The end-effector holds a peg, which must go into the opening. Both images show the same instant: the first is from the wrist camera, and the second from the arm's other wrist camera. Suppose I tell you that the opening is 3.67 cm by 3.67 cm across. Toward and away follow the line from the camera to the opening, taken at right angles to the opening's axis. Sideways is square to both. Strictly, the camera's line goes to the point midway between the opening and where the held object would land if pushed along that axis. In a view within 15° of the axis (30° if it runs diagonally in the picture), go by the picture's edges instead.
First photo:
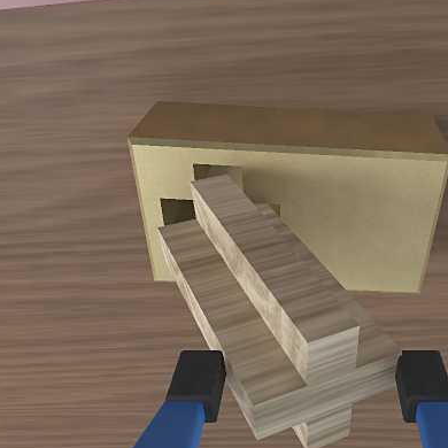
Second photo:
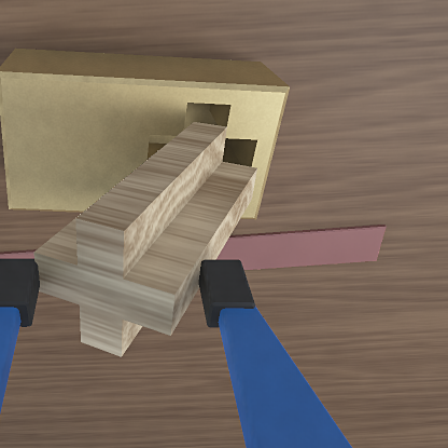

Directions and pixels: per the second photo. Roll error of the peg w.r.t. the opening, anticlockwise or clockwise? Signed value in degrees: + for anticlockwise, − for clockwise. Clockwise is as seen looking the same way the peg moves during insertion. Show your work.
Across its tip, its midline runs from (158, 165) to (254, 183)
Matched to the opening, that would run from (158, 162) to (254, 186)
So it's rolled about 3° anticlockwise
Answer: 3

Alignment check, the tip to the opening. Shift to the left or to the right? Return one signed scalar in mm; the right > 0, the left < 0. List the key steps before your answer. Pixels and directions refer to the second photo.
Tip at (204, 174), opening at (200, 157)
Gap along the axis ≈ 9.3 mm
Pushed straight in, it lands at (199, 162)
Its miss has a component of 2.6 px to the left
Scale that way ≈ 2.97 px/mm
Offset = 2.6 / 2.97 = 0.9 mm
Answer: 0.9

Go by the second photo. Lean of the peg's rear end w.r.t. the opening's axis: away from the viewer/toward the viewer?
toward

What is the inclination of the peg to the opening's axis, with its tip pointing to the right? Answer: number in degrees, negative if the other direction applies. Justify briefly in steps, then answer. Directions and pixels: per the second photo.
Tip at (204, 174)
50 mm back along its center line: (142, 244)
If it were straight, that would be at (238, 261)
The difference has a component of 82.2 px to the left
At about 4.08 px/mm, that's 82.2 / 4.08 = 20.1 mm
Its rear end leans asin(20.1 / 50) = 24° that way, so its tip points to the right
Answer: 24

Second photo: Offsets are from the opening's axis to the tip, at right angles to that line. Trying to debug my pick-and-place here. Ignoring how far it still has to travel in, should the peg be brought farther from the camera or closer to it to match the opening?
Closer

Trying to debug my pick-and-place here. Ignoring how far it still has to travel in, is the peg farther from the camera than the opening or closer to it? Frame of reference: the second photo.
Farther

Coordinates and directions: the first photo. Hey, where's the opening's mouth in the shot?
(221, 222)

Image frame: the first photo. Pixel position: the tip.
(216, 231)

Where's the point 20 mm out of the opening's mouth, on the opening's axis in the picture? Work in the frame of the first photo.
(211, 255)

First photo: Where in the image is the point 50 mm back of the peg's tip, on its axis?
(285, 330)

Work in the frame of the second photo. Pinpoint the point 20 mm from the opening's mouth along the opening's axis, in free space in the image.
(210, 182)

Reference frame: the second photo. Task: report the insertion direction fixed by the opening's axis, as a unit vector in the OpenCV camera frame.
[-0.02, -0.56, 0.83]

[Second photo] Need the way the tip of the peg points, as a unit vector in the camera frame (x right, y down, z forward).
[0.45, -0.48, 0.76]

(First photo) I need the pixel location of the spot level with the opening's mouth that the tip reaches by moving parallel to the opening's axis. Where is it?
(221, 216)

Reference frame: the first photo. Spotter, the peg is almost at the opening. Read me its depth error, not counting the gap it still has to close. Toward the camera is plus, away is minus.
+1.9 mm

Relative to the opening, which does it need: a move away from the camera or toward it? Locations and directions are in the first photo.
away
